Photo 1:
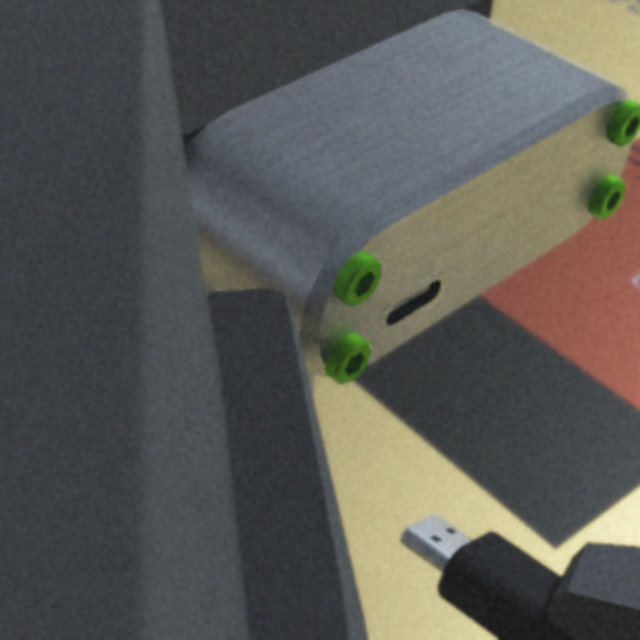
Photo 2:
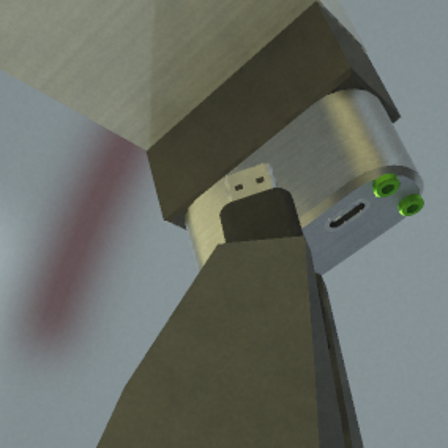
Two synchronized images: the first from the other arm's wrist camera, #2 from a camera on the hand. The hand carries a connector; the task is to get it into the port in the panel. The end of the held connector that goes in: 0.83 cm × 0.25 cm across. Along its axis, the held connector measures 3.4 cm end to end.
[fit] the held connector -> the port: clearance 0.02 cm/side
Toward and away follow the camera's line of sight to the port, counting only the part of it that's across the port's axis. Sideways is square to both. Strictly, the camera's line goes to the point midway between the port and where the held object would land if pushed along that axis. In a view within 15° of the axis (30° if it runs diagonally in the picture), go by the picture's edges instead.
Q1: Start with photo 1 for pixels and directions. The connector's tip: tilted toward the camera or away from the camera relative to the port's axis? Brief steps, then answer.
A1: If it were straight, the connector would be seen about 68° from end-on
It's seen about 71° from end-on
Its rear end leans 71 - 68 = 3° away from the camera, so its tip points toward the camera
So: Toward
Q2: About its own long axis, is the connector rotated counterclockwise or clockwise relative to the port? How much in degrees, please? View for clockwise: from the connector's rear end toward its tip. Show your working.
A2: Across its tip, its midline runs from (414, 536) to (421, 519)
Matched to the port, that would run from (416, 534) to (418, 521)
So it's rolled about 24° clockwise
So: Clockwise, 24 degrees
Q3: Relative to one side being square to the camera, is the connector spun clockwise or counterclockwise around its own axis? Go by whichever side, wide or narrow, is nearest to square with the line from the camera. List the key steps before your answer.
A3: Across its tip, its midline runs from (414, 536) to (421, 519)
Square to the camera, that would run from (411, 536) to (423, 519)
So it's rolled about 29° counterclockwise
So: Counterclockwise
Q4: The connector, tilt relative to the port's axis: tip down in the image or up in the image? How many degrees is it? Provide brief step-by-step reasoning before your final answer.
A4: Tip at (417, 527)
10 mm back along its center line: (486, 575)
If it were straight, that would be at (481, 580)
The difference has a component of 6.3 px up in the image
At about 8.6 px/mm, that's 6.3 / 8.6 = 0.7 mm
Its rear end leans asin(0.7 / 10) = 4° that way, so its tip points down in the image
So: Down, 4 degrees
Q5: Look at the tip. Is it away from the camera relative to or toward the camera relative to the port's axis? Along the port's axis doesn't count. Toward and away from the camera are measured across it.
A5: Away
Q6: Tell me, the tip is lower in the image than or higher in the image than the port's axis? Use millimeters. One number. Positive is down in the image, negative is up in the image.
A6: 20.1
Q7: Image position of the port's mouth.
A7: (413, 302)
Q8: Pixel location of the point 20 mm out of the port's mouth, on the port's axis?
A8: (562, 406)
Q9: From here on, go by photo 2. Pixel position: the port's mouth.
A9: (347, 215)
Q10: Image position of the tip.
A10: (247, 172)
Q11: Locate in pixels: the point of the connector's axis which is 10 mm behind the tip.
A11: (260, 221)
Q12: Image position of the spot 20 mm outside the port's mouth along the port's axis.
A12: (381, 294)
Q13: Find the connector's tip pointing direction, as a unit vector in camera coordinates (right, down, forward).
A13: [-0.24, -0.84, 0.48]
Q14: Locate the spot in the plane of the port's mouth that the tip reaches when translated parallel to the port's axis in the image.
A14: (240, 150)
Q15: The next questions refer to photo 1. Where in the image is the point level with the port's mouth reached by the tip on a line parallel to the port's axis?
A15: (387, 502)
